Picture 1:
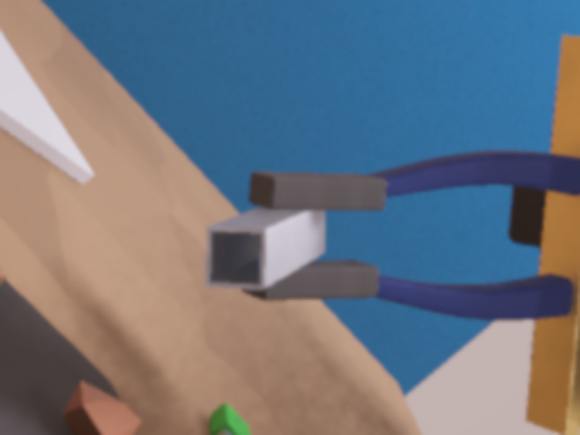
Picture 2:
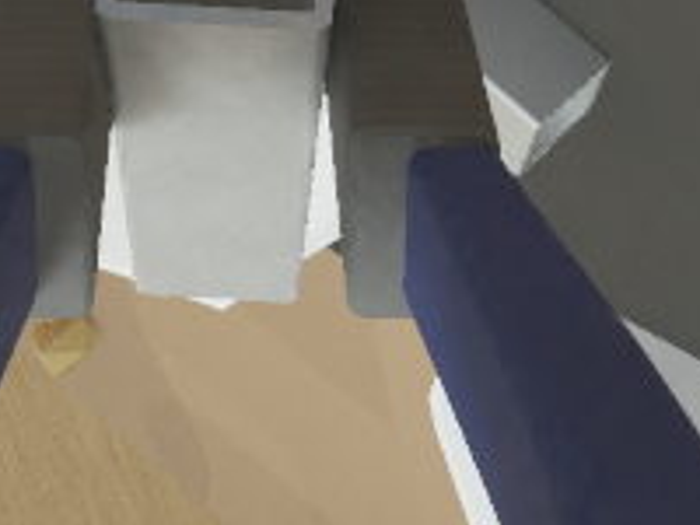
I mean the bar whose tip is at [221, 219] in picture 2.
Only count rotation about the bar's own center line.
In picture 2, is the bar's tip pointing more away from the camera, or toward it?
away
